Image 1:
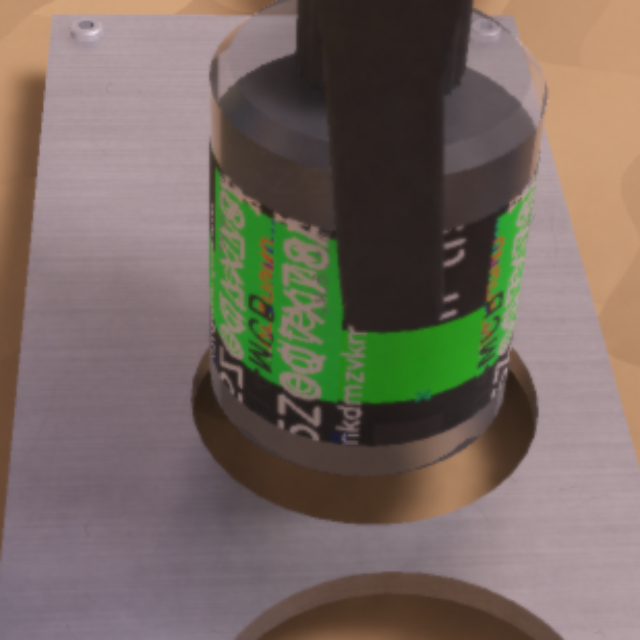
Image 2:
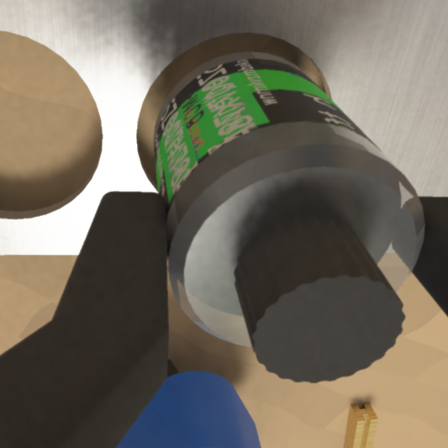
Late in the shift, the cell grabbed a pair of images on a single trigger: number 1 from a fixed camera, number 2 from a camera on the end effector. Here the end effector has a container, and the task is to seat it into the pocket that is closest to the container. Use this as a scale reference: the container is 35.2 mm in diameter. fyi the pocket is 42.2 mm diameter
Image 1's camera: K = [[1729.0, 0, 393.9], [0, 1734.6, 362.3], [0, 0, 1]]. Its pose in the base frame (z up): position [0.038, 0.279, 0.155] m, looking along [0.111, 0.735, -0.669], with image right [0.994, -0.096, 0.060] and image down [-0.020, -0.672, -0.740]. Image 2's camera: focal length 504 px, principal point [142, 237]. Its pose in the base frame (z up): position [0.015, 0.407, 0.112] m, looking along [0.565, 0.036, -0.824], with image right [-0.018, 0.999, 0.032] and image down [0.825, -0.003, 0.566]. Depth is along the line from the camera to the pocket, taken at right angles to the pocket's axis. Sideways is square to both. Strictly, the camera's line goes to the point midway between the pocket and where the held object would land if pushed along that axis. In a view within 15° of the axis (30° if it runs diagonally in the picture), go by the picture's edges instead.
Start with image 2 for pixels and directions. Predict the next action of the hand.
It's lined up and straight, so guide it straight in.
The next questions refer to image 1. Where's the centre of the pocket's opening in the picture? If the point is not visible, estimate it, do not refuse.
[365, 396]
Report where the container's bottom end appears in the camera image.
[357, 382]
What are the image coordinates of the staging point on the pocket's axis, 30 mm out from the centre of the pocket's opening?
[379, 196]
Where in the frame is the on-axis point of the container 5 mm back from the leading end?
[359, 351]
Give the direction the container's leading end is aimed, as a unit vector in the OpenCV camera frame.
[-0.07, 0.74, 0.67]
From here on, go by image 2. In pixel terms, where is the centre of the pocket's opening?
[234, 136]
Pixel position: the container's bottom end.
[236, 135]
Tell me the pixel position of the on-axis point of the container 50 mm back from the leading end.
[309, 294]
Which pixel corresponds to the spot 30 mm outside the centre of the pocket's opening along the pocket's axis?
[267, 208]
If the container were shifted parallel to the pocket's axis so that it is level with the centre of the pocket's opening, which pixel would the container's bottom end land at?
[234, 131]
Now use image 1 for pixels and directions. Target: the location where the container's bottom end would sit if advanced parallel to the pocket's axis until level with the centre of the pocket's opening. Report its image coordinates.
[356, 396]
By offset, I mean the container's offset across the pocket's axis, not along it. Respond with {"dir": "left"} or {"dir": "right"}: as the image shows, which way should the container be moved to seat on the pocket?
{"dir": "right"}
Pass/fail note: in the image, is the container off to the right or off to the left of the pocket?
Off to the left
